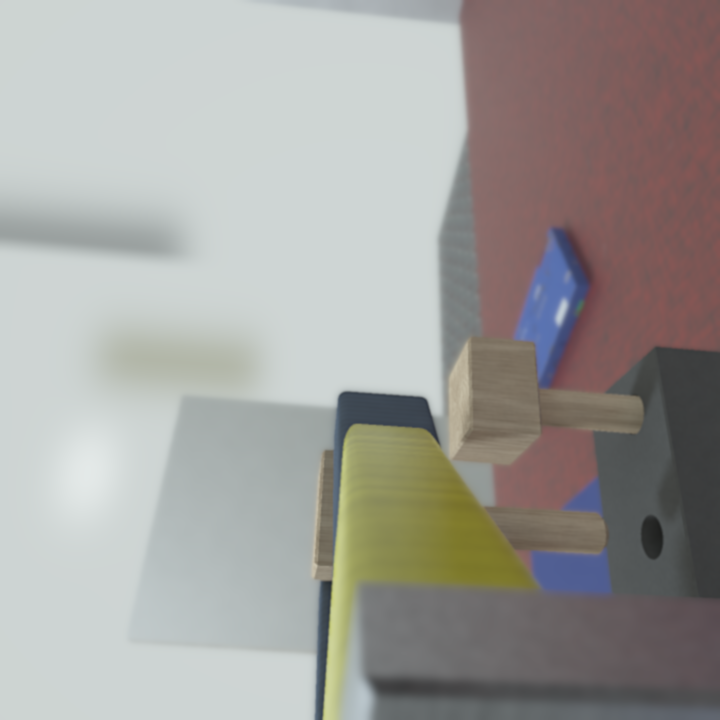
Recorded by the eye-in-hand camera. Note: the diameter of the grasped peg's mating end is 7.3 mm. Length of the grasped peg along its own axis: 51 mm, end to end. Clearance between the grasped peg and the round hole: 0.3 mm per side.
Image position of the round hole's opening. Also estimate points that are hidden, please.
[651, 536]
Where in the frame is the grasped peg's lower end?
[602, 533]
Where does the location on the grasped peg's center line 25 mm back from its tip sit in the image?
[464, 525]
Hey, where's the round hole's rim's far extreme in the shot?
[640, 536]
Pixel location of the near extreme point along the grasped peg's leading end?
[608, 533]
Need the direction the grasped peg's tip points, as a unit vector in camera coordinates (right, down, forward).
[0.99, 0.08, 0.07]
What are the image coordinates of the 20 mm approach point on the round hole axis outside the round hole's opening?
[542, 528]
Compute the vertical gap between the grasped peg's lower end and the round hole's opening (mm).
9.0 mm
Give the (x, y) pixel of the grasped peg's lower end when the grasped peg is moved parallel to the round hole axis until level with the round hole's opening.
[651, 537]
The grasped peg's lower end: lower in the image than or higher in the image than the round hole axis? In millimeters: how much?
0.0 mm
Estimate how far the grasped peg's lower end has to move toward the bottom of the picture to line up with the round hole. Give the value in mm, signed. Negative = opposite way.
0.0
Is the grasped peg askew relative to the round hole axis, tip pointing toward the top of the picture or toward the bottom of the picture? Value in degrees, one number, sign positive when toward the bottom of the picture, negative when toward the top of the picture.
-1
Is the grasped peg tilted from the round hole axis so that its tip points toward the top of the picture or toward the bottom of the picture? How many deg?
up, 1 degree
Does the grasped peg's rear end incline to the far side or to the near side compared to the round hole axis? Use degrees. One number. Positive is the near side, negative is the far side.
1
